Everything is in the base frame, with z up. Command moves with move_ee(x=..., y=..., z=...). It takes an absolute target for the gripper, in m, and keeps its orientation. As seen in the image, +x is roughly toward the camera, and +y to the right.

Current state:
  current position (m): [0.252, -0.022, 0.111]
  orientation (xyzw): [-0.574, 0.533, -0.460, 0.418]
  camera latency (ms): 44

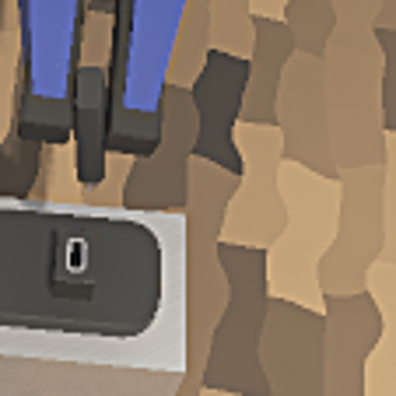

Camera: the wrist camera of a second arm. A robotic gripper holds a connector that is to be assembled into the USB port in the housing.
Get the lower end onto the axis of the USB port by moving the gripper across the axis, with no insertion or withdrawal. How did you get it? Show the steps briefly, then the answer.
Now at [0.252, -0.022, 0.111]
Move by [-0.004, 0.000, 0.000]
x: 0.252 - 0.004 = 0.248
y: -0.022 + 0.000 = -0.022
z: 0.111 + 0.000 = 0.111
Answer: move_ee(x=0.248, y=-0.022, z=0.111)
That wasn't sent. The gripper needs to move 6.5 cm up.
move_ee(x=0.252, y=-0.022, z=0.176)
